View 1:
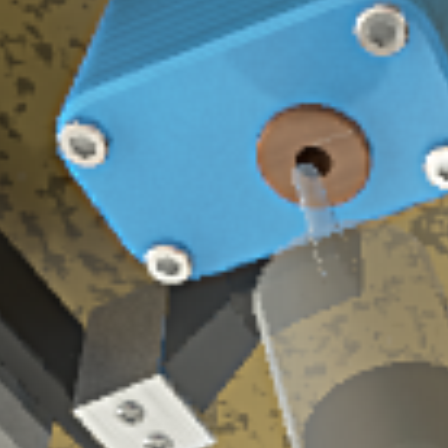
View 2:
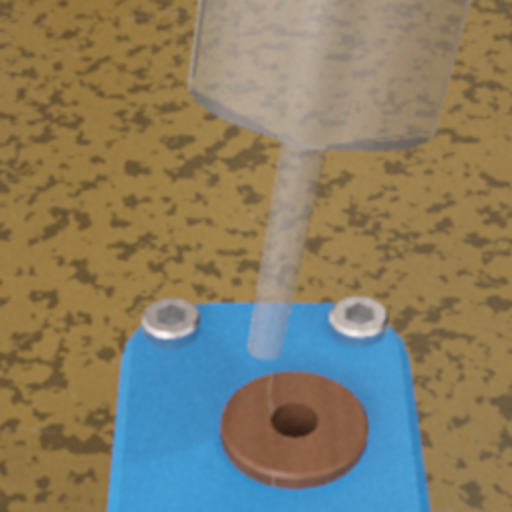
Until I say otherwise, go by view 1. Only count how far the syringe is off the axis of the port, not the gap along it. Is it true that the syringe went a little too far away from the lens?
No
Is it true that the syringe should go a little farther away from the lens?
Yes
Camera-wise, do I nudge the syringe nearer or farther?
farther
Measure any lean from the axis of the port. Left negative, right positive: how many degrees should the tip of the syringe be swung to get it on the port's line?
17°
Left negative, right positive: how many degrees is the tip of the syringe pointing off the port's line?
-17°
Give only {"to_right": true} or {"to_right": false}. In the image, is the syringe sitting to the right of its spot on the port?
{"to_right": false}
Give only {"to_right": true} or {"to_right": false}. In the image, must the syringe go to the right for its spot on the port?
{"to_right": true}
